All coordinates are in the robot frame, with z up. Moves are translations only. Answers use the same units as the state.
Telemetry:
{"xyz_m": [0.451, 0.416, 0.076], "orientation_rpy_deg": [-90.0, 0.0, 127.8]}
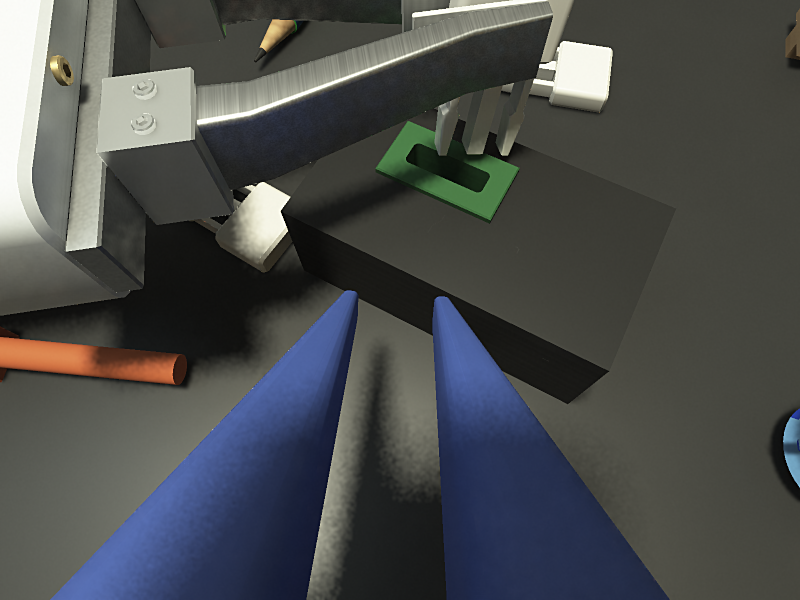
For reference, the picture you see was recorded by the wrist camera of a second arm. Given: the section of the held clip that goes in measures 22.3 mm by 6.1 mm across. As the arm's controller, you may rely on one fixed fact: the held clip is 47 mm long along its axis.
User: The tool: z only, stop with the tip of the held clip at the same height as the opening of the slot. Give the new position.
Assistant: [0.451, 0.416, 0.073]
